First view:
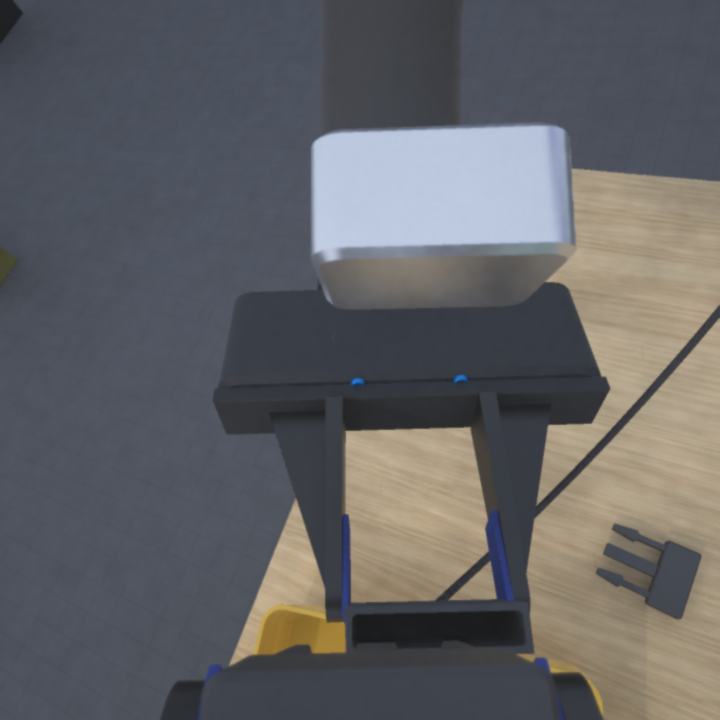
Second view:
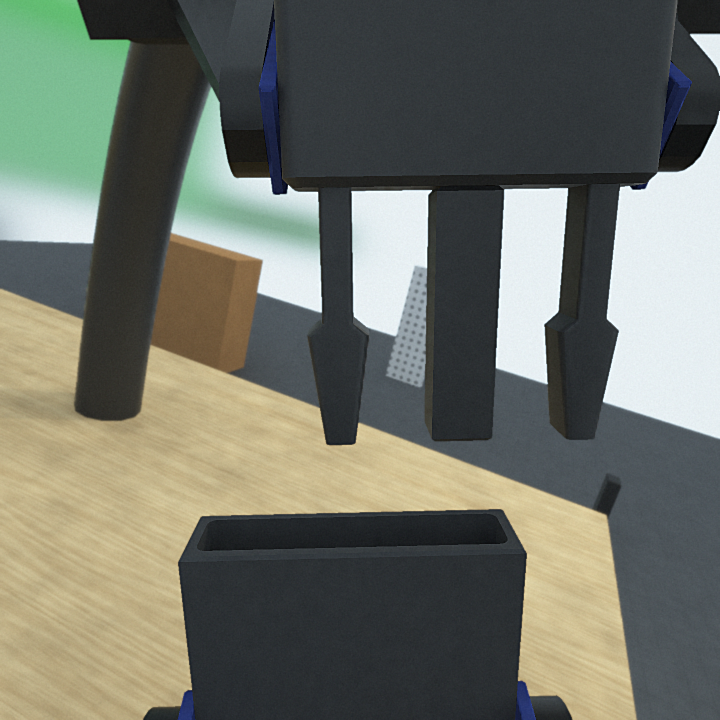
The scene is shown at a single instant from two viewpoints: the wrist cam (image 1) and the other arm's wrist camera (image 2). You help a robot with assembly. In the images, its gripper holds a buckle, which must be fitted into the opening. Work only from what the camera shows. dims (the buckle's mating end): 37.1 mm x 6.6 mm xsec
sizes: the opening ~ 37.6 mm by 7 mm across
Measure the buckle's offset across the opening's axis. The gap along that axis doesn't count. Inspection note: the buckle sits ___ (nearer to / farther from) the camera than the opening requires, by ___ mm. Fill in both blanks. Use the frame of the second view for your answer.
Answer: Farther from, 6.0 mm
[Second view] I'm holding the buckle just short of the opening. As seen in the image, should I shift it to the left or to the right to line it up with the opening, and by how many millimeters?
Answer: To the left, 13.0 mm
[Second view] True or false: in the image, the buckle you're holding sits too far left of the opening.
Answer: False
